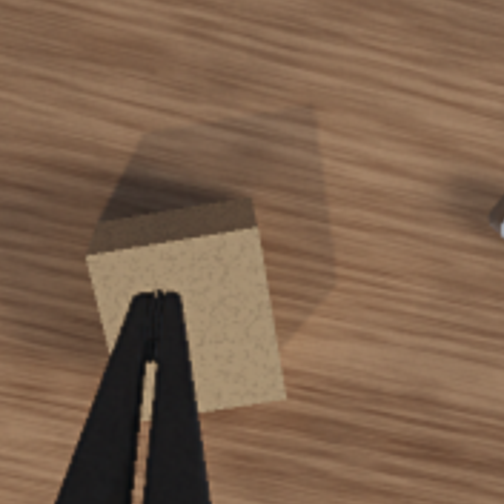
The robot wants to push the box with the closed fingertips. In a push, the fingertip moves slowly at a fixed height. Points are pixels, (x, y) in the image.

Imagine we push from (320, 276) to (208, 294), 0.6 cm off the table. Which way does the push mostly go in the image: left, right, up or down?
left

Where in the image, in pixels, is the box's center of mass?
(189, 309)

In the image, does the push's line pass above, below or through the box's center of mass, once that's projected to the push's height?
Through it

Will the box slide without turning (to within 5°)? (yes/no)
yes
